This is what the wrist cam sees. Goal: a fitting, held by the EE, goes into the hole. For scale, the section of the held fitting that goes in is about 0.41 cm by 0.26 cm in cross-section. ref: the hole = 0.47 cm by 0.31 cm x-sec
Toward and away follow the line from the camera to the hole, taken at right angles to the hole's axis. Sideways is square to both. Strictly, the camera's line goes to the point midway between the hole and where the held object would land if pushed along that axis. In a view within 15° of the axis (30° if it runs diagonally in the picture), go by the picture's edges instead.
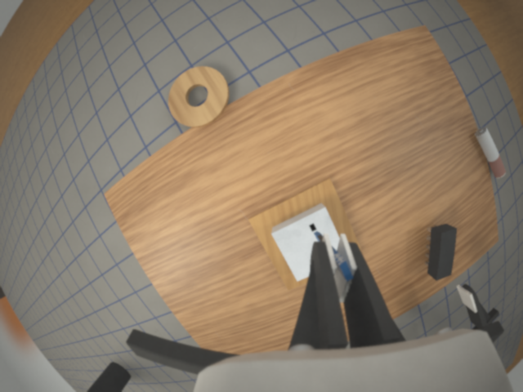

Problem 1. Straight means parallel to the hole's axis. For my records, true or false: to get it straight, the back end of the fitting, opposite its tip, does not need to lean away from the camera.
False
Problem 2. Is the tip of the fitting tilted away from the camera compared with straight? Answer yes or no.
yes
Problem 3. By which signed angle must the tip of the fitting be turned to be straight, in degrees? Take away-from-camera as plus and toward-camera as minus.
-5°
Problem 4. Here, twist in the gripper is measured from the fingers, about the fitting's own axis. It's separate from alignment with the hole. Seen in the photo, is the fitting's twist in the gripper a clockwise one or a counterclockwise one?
It's a counterclockwise twist.
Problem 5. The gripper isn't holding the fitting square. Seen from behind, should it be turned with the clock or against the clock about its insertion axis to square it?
It should be turned with the clock.
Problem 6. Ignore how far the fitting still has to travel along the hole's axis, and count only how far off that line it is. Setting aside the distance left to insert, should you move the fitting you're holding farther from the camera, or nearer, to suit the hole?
Nearer
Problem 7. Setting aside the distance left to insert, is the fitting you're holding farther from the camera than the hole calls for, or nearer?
Farther
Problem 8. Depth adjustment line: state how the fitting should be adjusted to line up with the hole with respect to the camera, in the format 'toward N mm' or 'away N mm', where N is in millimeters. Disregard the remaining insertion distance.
toward 1.4 mm
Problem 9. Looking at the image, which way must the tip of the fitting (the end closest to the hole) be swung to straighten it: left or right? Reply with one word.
right
